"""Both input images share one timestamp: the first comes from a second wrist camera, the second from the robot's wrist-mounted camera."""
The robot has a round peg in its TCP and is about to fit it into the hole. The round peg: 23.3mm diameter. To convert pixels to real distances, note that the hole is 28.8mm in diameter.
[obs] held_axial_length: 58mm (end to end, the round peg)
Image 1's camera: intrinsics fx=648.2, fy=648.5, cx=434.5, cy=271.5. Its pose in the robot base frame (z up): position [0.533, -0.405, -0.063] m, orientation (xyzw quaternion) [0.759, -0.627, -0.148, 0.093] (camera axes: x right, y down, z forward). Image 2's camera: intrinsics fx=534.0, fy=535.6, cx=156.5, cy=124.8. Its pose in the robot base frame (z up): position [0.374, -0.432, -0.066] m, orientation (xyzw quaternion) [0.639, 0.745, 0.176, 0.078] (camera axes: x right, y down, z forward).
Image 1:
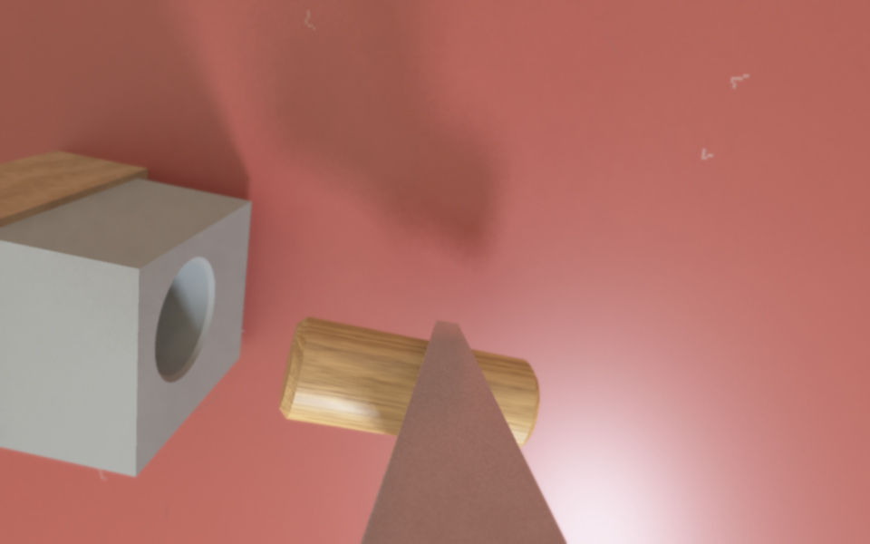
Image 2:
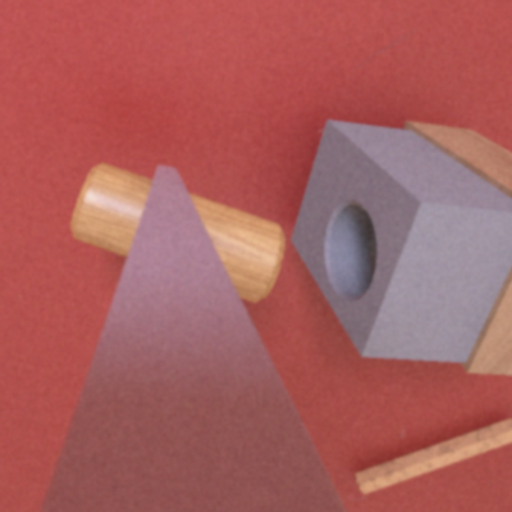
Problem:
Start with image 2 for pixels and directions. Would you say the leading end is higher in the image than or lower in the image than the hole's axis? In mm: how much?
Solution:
Lower, 6 mm

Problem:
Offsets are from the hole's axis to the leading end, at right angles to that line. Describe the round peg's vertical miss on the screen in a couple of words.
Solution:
Too far down
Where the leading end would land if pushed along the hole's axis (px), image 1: (163, 338)
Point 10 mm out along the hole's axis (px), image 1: (226, 327)
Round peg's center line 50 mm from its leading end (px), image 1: (492, 401)

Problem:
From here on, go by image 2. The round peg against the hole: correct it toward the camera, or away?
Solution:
away
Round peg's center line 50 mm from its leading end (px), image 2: (108, 207)
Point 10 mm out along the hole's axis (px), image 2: (319, 246)

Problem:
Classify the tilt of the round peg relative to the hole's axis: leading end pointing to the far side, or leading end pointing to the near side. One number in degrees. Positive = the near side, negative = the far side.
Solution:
9

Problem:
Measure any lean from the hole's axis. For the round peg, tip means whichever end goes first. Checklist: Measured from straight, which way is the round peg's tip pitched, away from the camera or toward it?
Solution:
The tip is pitched 9° toward the camera.
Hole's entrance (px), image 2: (348, 249)
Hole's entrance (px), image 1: (187, 319)

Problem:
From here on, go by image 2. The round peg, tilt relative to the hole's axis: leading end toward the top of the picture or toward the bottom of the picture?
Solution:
Down
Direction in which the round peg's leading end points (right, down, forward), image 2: [0.95, 0.32, -0.05]
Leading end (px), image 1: (288, 365)

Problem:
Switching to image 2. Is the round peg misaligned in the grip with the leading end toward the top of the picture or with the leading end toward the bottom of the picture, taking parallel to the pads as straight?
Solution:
Down
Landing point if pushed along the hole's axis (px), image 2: (365, 272)
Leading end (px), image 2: (272, 264)

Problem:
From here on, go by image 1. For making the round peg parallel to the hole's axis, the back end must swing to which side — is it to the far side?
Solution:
No

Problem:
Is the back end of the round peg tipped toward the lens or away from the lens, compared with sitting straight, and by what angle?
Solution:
Away from the lens, 17°
